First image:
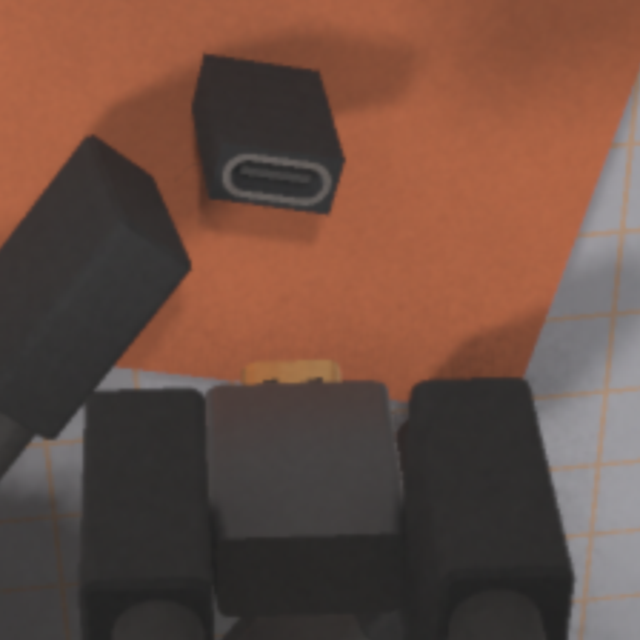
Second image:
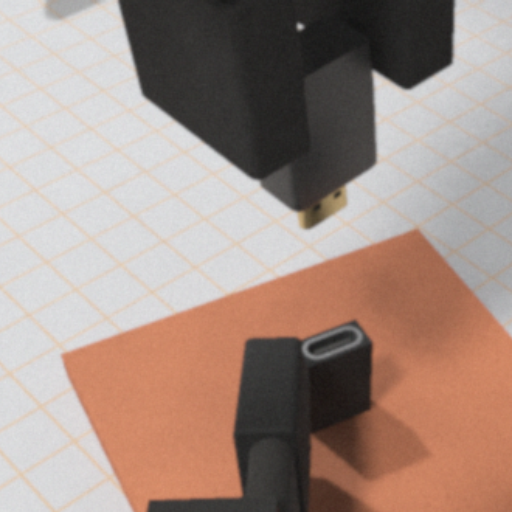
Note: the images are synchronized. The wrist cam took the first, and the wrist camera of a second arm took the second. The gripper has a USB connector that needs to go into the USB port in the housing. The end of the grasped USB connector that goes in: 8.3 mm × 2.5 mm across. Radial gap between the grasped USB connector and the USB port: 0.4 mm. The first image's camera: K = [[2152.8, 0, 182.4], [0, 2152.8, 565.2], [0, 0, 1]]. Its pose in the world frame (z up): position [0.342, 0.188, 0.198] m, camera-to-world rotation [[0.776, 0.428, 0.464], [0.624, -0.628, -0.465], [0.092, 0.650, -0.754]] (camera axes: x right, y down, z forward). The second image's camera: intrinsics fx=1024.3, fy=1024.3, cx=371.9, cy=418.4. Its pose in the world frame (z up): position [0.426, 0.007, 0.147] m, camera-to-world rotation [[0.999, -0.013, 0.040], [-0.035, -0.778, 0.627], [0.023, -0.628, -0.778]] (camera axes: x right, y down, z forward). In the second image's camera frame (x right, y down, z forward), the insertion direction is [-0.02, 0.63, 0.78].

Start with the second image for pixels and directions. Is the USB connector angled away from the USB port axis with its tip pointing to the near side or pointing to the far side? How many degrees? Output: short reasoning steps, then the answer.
If it were straight, the USB connector would be seen about 50° from end-on
It's seen about 48° from end-on
Its tail end leans 50 - 48 = 2° to the near side, so its tip points to the far side
Answer: Far side, 2°

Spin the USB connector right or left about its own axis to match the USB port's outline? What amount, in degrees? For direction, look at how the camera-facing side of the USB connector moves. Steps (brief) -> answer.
Across its tip, its midline runs from [301, 228] to [345, 200]
Matched to the USB port, that would run from [297, 225] to [348, 204]
So it's rolled about 14° right
Answer: Left, 14°

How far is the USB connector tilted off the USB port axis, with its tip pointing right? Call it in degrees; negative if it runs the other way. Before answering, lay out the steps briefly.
Tip at [323, 214]
20 mm back along its center line: [311, 94]
If it were straight, that would be at [321, 89]
The difference has a component of 9.9 px left
At about 8.01 px/mm, that's 9.9 / 8.01 = 1.2 mm
Its tail end leans asin(1.2 / 20) = 3° that way, so its tip points right
Answer: 3

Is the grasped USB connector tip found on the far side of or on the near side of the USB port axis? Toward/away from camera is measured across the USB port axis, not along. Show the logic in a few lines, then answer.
The second image: tip at [323, 214], USB port at [332, 342]
The first image: tip at [290, 371], USB port at [276, 179]
Let g be the gap along the axis, d the offset away from the second image's camera, and s the offset to the right in the second image
s ≈ -1.1 mm
In the second image it looks 18.0 mm out along the axis: 0.68 g + 0.73 d = 18.0
In the first image it looks 15.6 mm out along the axis: 0.52 g - 0.52 d + 0.67 s = 15.6
Solving: g = 29.0 mm, d = -2.4 mm
Answer: Near side
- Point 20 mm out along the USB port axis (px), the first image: [305, 298]
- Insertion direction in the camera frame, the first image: [-0.09, -0.65, 0.75]
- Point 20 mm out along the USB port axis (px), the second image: [331, 250]
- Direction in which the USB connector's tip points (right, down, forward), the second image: [0.04, 0.59, 0.81]
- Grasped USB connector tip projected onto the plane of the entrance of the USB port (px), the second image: [325, 353]
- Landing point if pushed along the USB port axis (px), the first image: [250, 192]
